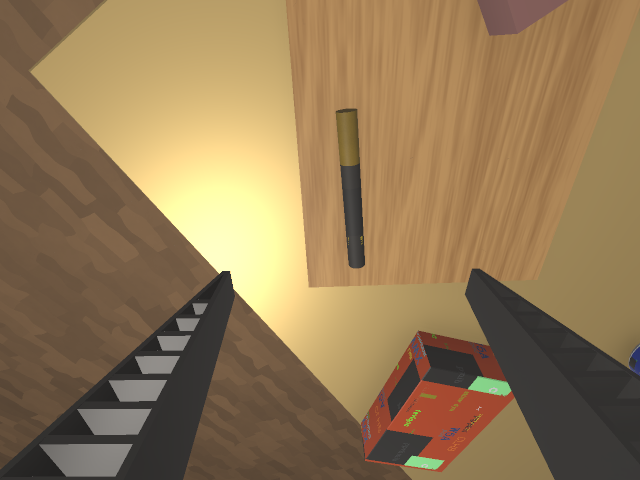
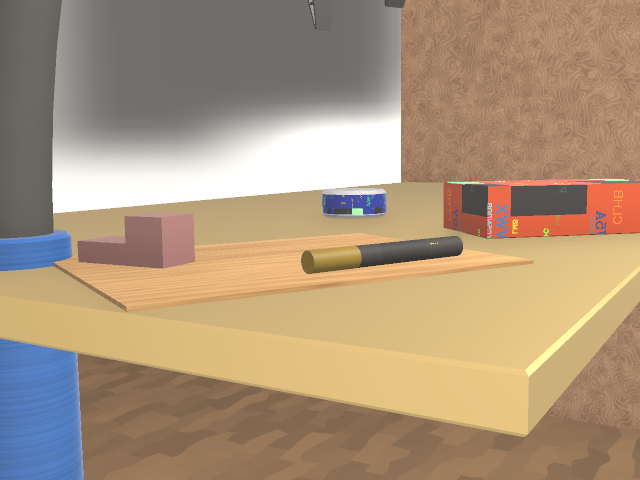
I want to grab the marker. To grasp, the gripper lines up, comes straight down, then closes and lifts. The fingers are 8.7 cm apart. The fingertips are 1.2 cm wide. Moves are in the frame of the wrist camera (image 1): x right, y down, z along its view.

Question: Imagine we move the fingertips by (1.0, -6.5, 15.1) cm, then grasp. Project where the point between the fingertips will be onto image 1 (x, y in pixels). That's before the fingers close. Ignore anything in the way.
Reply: (345, 181)

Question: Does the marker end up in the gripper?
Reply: Yes.

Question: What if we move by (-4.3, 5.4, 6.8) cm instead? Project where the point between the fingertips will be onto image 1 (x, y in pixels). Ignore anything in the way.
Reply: (264, 360)

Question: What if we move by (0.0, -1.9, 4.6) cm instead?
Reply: (341, 234)

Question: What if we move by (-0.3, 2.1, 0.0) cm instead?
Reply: (341, 340)

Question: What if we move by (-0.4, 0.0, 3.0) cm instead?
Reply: (336, 274)

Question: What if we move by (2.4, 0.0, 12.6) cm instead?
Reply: (365, 260)

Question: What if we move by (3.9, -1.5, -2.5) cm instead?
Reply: (491, 243)

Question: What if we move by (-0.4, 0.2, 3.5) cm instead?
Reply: (334, 278)
